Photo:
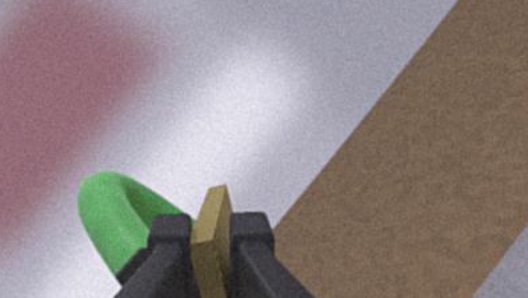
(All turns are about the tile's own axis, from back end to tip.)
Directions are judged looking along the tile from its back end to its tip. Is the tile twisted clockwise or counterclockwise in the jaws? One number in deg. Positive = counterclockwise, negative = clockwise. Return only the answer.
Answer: 13

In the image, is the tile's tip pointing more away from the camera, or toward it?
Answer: Away
